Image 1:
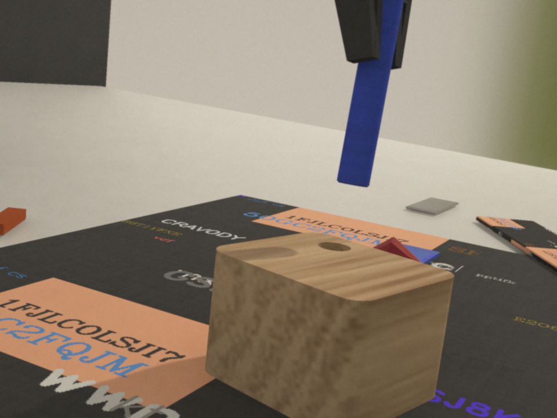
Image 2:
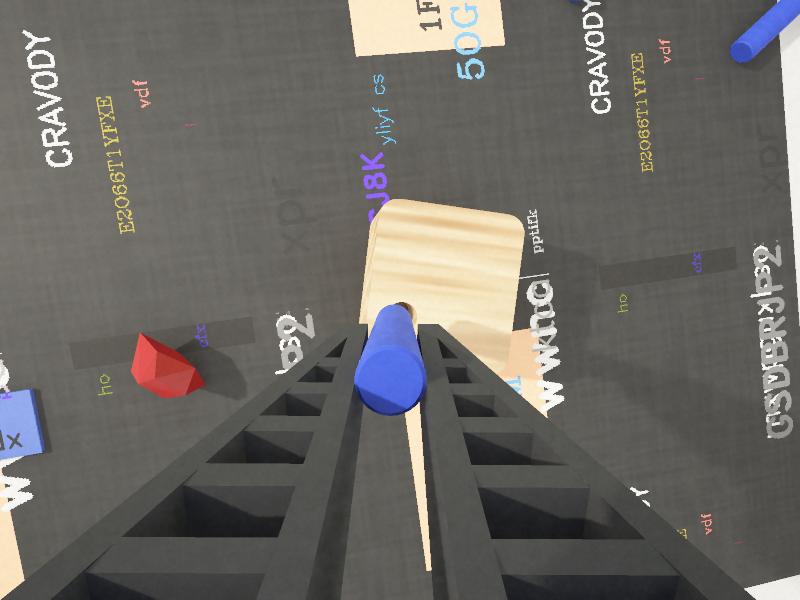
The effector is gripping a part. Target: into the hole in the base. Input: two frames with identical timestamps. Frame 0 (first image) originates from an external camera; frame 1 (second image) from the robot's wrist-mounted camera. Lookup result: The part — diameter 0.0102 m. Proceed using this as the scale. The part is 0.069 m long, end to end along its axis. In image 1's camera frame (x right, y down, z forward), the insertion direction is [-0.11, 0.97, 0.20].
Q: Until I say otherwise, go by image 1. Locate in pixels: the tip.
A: (352, 184)
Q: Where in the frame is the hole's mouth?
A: (334, 246)
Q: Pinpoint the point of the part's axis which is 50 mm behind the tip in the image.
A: (382, 22)
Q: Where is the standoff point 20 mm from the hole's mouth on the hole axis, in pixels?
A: (342, 183)
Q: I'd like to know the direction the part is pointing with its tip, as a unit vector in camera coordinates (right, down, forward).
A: [-0.17, 0.98, 0.09]
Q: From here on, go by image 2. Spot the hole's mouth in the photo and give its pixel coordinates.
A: (401, 317)
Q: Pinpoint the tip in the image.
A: (393, 321)
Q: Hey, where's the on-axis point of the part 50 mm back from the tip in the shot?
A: (392, 355)
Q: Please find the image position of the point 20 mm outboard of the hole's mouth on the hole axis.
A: (411, 324)
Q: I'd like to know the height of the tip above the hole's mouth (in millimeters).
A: 19 mm
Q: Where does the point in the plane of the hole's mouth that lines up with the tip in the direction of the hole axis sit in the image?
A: (386, 315)
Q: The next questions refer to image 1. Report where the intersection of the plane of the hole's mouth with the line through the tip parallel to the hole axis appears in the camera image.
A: (344, 244)
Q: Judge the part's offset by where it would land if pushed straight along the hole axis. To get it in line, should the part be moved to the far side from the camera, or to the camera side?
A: To the camera side, 4 mm.
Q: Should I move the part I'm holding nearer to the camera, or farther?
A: I should move it nearer.
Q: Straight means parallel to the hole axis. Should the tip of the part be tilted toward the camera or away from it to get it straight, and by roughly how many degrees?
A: Away from the camera, 7°
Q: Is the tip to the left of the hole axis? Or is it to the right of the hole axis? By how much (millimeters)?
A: right, 3 mm
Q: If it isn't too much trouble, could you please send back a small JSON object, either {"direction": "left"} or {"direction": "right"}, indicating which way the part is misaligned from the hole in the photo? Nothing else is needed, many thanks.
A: {"direction": "right"}
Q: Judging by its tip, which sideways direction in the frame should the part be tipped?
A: Right
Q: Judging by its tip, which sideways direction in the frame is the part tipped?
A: Left
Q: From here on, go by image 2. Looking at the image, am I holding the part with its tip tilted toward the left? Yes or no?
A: No
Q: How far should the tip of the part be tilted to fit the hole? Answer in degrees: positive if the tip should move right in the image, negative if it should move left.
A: -8°
